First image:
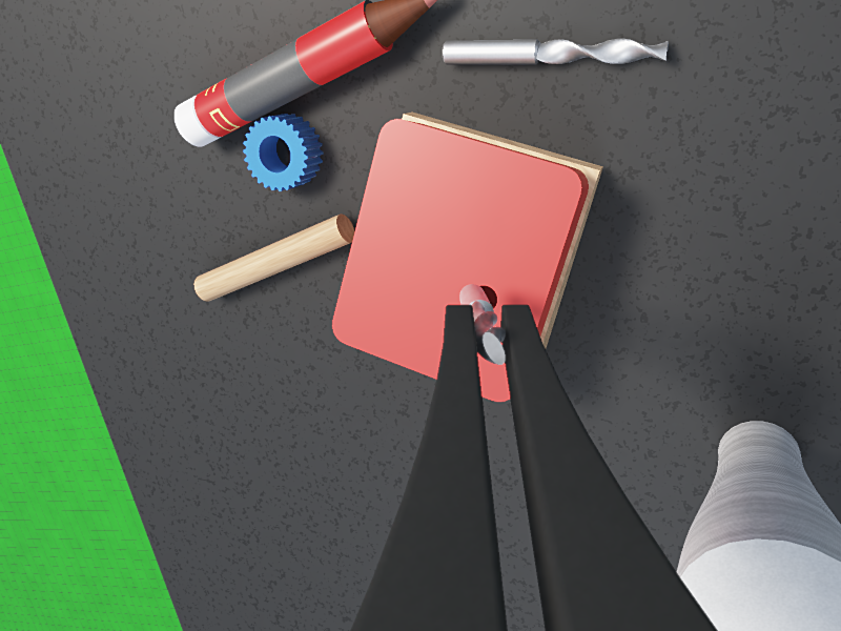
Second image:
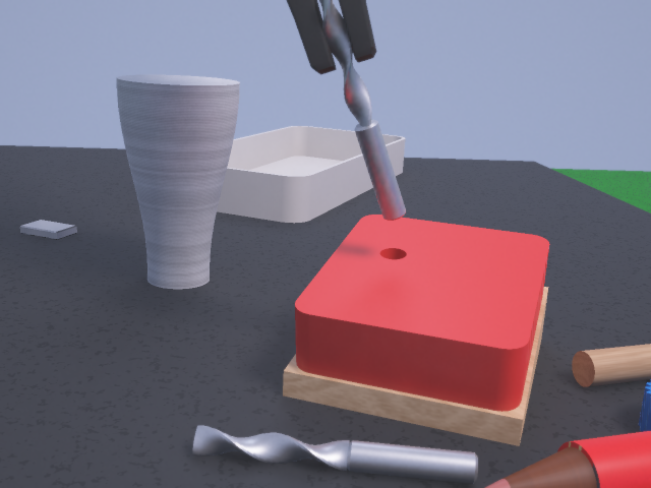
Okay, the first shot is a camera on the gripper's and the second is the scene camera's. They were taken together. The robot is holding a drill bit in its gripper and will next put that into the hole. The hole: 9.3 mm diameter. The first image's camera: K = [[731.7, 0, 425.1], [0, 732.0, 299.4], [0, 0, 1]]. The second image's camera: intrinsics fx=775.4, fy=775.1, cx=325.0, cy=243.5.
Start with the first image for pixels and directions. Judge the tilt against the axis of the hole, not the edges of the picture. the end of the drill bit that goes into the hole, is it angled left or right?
left
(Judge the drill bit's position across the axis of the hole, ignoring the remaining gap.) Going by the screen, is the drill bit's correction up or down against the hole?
The correction is down on the screen.
